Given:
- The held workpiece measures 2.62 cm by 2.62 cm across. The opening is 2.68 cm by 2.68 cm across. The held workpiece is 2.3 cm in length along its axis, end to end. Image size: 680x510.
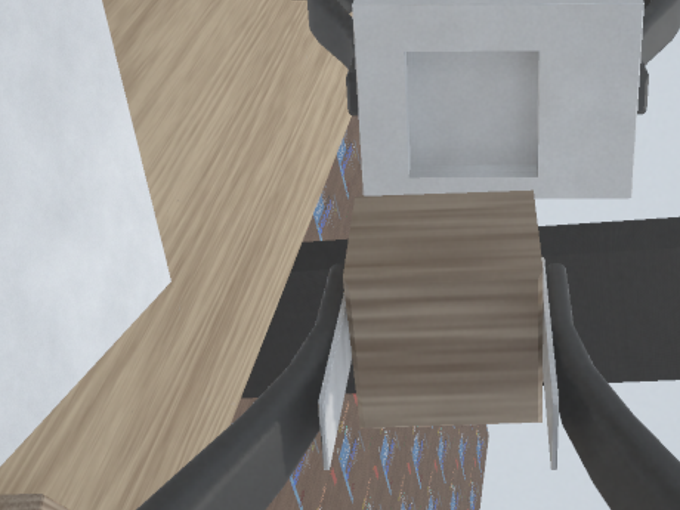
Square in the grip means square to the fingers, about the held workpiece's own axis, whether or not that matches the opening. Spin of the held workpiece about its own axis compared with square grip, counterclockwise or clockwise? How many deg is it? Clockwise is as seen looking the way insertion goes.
1° counterclockwise

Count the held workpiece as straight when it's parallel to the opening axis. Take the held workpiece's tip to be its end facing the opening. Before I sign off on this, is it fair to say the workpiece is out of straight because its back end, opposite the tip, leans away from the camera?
Yes

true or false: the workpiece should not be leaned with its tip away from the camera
false

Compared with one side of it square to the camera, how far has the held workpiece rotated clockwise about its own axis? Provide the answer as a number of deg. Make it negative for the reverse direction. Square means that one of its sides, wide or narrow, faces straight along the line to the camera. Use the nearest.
-3

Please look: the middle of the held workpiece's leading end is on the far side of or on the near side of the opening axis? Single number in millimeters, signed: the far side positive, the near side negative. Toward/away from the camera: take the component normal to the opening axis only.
2.2

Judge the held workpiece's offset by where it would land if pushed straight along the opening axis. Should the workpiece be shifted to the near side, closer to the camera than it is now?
Yes

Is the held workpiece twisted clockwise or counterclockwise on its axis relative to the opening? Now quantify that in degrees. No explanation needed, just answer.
1° counterclockwise

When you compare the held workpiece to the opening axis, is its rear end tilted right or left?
right

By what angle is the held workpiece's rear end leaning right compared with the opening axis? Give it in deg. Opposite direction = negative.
2
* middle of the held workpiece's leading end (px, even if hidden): [448, 264]
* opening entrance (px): [472, 116]
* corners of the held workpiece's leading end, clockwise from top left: [360, 198], [528, 192], [528, 326], [374, 331]
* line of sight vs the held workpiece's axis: 34°
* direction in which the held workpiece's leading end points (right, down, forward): [-0.01, -0.55, 0.84]
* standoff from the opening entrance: 61.5 mm
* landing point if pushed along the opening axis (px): [457, 125]
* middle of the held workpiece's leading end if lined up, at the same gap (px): [468, 253]
